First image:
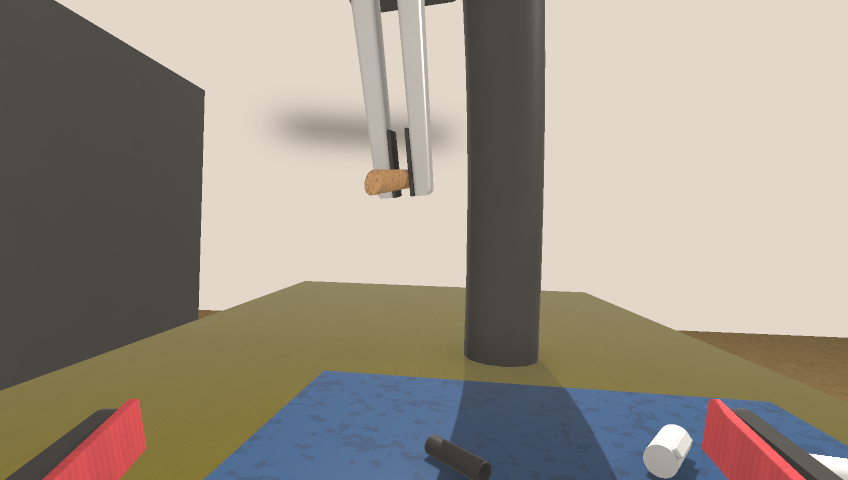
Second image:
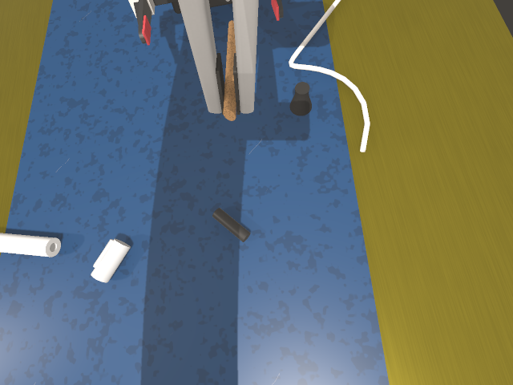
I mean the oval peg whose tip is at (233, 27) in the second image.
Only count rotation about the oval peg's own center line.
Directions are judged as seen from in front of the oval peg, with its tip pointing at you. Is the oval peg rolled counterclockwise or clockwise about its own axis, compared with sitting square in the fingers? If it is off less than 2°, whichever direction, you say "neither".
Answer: clockwise

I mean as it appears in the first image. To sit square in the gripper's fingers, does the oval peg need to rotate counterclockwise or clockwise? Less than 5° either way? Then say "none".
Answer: counterclockwise

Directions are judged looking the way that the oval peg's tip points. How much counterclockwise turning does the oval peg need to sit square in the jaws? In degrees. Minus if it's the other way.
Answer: -20

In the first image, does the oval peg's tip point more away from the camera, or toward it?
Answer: toward
